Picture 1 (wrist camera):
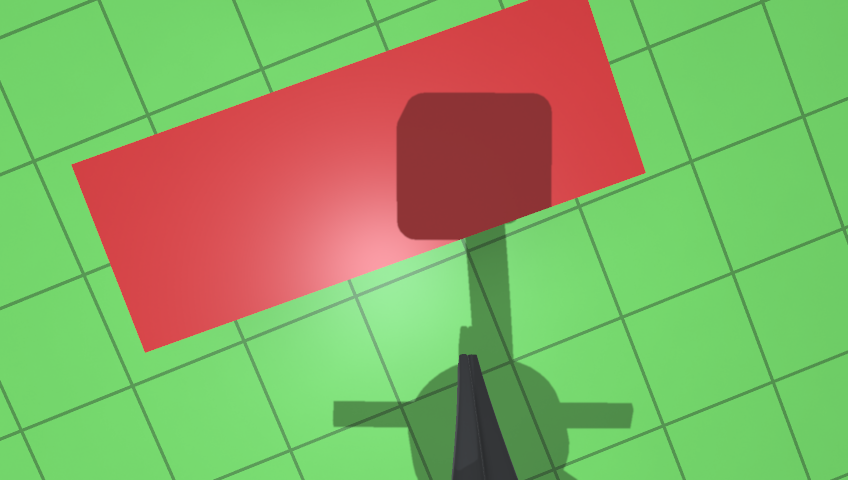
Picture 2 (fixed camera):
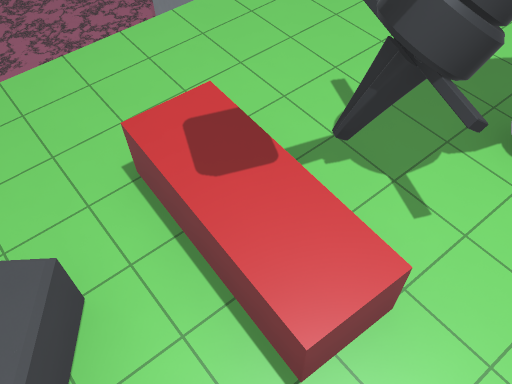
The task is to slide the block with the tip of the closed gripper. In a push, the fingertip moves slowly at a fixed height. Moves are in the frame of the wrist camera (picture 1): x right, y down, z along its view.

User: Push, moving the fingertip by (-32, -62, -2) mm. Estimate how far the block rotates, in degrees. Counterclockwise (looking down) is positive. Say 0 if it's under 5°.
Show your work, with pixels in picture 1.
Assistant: The push goes from (466, 361) to (377, 188).
In picture 1, it goes mostly up.
The center of mass is at (371, 179).
The push's line passes through the center of mass.
Pushing up, through the center of mass, slides it with almost no turn.
Answer: 0
